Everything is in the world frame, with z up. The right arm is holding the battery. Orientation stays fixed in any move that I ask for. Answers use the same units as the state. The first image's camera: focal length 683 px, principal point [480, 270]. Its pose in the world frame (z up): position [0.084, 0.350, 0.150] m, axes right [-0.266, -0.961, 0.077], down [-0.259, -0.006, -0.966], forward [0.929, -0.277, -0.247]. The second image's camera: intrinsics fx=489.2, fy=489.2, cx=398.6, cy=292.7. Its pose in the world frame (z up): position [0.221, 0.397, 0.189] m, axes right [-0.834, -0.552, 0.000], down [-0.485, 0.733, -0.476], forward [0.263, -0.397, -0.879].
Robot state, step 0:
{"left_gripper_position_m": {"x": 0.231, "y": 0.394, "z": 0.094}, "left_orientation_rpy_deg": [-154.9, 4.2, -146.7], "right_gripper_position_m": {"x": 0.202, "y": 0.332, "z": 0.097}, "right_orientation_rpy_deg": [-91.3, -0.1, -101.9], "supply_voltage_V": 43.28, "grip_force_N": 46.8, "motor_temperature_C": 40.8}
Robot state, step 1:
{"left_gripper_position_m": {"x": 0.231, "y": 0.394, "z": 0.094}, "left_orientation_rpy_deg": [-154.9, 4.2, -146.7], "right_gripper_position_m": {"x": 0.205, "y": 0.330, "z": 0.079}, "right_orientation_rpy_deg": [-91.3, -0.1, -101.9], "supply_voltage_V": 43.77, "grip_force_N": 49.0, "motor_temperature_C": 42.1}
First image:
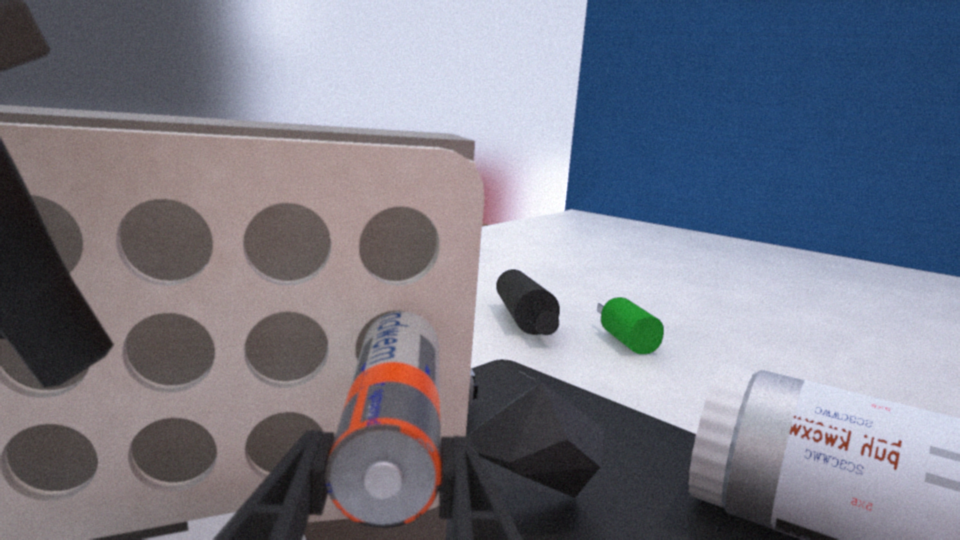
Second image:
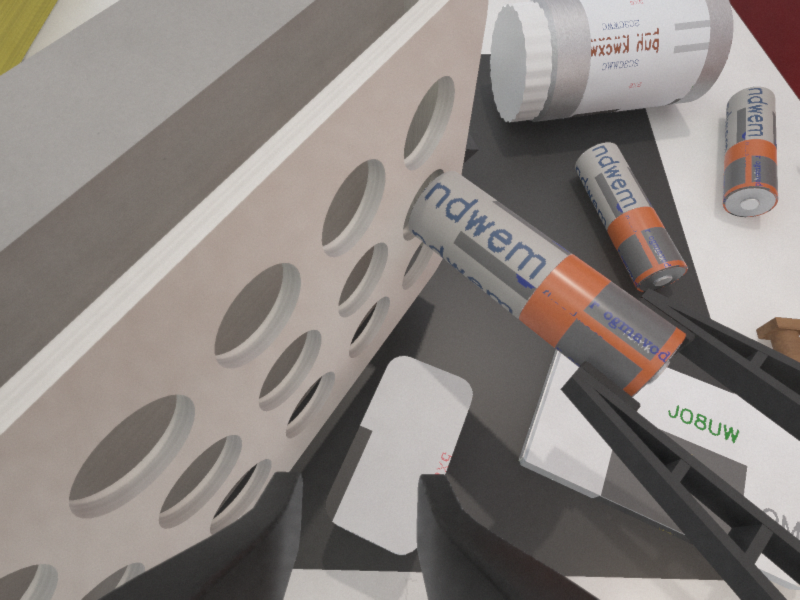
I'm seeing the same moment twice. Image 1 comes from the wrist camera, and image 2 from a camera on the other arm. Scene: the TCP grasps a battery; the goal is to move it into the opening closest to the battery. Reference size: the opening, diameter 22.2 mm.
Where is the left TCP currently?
{"x": 0.231, "y": 0.394, "z": 0.094}
